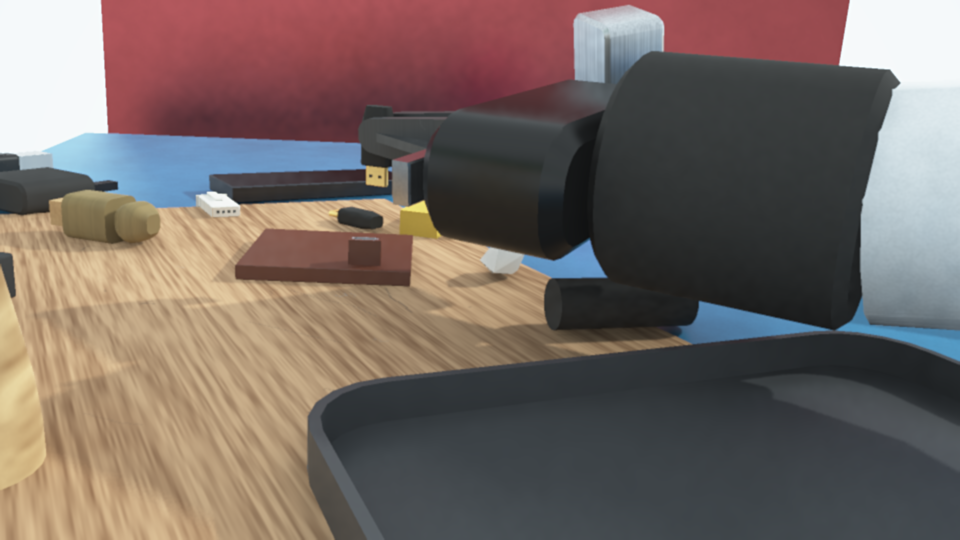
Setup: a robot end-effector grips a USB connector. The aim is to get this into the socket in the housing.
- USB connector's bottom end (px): (376, 185)
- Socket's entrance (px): (365, 238)
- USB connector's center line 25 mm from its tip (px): (378, 112)
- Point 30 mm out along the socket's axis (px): (367, 155)
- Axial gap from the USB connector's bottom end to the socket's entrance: 20.7 mm
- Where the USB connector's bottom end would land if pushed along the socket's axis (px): (375, 243)
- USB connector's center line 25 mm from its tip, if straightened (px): (378, 112)
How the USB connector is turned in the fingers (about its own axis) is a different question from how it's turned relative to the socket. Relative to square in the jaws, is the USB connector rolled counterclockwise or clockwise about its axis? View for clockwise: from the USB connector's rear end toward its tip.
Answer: Counterclockwise
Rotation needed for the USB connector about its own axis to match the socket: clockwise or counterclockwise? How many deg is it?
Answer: Counterclockwise, 25.3°
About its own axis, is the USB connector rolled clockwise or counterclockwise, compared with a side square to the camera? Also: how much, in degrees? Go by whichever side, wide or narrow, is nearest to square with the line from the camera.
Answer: Clockwise, 28.2°
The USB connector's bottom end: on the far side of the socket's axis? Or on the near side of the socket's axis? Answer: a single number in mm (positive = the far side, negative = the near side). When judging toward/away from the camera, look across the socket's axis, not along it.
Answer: -6.4
